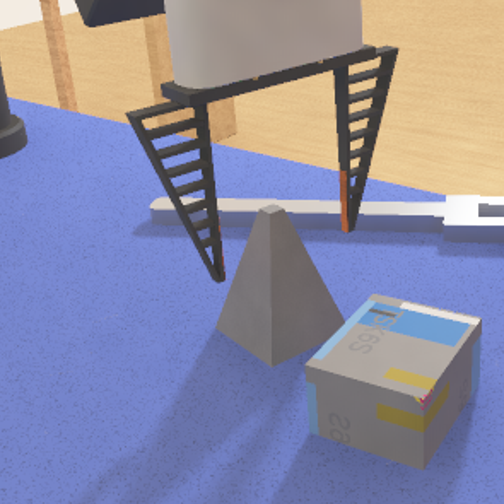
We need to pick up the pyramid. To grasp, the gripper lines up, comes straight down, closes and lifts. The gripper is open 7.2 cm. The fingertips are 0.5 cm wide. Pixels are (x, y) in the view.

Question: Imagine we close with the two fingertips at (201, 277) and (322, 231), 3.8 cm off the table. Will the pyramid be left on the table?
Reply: No
